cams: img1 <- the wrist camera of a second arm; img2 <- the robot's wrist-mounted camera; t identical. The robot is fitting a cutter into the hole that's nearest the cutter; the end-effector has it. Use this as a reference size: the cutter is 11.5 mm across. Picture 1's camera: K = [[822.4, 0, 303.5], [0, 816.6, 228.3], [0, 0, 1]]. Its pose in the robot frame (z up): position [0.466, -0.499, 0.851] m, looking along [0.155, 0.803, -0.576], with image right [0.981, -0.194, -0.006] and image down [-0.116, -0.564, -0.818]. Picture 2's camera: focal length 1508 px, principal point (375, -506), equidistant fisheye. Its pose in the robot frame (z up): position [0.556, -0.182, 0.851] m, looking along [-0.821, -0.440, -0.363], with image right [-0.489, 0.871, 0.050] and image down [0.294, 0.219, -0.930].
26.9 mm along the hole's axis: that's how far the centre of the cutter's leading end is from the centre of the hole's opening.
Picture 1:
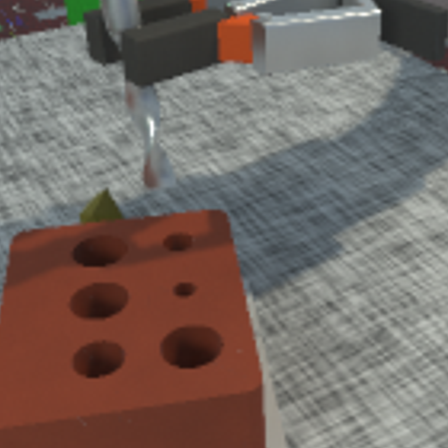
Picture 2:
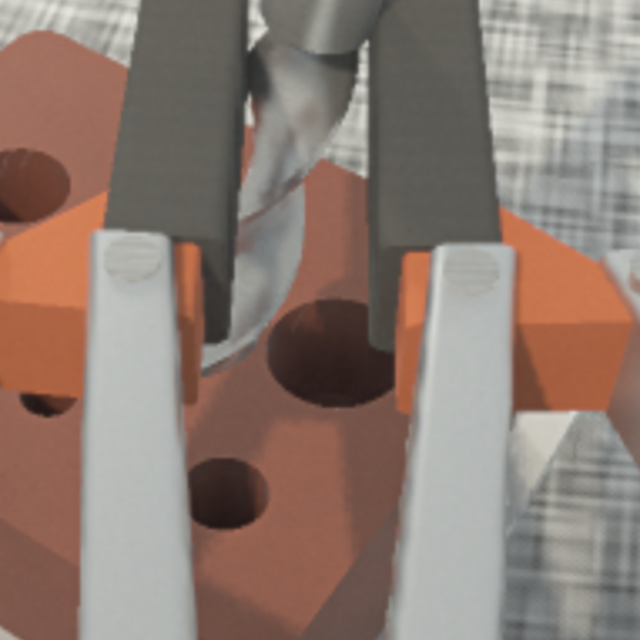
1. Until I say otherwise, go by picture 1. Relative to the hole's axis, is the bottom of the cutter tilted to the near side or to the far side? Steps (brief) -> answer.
If it were straight, the cutter would be seen about 58° from end-on
It's seen about 67° from end-on
Its tail end leans 67 - 58 = 9° to the far side, so its bottom points to the near side
Answer: Near side
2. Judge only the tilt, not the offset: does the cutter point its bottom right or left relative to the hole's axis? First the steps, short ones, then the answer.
Bottom at (160, 186)
50 mm back along its center line: (129, 48)
If it were straight, that would be at (144, 54)
The difference has a component of 14.1 px left
At about 3.14 px/mm, that's 14.1 / 3.14 = 4.5 mm
Its tail end leans asin(4.5 / 50) = 5° that way, so its bottom points right
Answer: Right
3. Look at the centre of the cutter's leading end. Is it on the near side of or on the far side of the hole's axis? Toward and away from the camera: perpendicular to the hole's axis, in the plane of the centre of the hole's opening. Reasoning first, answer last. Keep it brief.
Picture 1: bottom at (160, 186), hole at (178, 241)
Picture 2: bottom at (220, 352), hole at (224, 493)
Let g be the gap along the axis, d the offset away from picture 1's camera, and s the offset to the right in picture 1
s ≈ -3.9 mm
In picture 1 it looks 20.5 mm out along the axis: 0.81 g + 0.58 d = 20.5
In picture 2 it looks 17.8 mm out along the axis: 0.51 g - 0.49 d - 0.71 s = 17.8
Solving: g = 27.1 mm, d = -2.5 mm
Answer: Near side
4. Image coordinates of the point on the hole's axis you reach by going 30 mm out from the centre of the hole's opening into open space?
(170, 174)
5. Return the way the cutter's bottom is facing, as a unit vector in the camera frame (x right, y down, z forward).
[0.12, 0.88, 0.46]
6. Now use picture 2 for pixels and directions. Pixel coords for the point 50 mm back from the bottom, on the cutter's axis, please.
(301, 69)
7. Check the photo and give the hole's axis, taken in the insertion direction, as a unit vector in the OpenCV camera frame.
[-0.05, 0.93, 0.36]
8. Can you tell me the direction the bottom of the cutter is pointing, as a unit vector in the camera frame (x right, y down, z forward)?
[-0.22, 0.91, 0.35]
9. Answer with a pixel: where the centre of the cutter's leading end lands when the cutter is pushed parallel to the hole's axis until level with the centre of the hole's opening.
(224, 465)
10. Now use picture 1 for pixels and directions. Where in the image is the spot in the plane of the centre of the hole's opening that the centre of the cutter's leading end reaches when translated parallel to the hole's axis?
(168, 246)
